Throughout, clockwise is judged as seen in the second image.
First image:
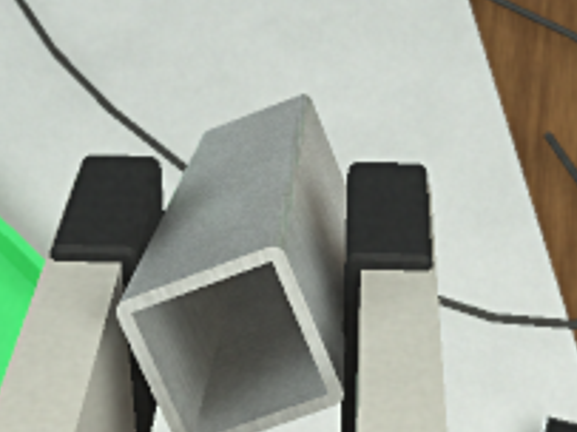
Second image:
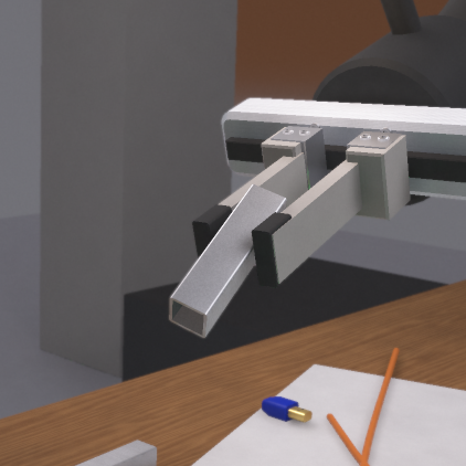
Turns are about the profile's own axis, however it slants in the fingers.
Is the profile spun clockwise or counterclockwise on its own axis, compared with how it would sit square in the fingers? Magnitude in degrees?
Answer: Clockwise, 23°

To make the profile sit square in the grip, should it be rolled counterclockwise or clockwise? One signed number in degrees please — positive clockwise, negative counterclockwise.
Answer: -23
